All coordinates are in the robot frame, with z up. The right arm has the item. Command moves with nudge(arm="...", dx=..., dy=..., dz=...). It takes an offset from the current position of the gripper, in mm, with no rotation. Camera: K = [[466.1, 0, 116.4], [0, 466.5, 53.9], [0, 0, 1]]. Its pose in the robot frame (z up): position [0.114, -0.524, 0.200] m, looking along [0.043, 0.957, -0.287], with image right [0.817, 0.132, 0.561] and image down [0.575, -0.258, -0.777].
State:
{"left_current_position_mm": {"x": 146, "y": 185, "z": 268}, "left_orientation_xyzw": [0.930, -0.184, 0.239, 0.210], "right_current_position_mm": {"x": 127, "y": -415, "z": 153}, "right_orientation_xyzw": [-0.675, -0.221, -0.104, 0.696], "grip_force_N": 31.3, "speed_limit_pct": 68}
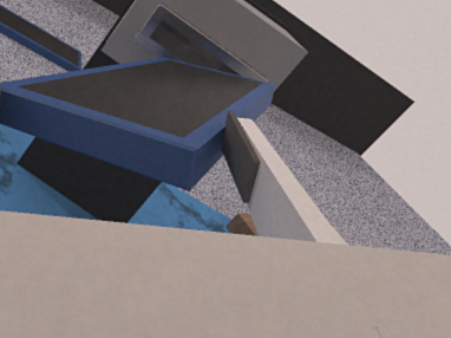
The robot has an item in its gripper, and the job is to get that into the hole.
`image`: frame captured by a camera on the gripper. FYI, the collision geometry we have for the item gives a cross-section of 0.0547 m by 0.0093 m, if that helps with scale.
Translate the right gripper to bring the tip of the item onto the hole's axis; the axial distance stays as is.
nudge(arm="right", dx=-7, dy=0, dz=0)
